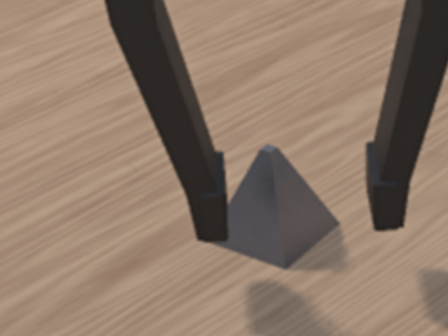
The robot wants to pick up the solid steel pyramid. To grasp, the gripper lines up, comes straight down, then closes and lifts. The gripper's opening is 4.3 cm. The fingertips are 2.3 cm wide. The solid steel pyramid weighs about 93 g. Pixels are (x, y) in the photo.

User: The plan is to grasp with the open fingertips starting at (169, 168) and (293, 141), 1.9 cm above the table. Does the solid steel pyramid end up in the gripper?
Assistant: No
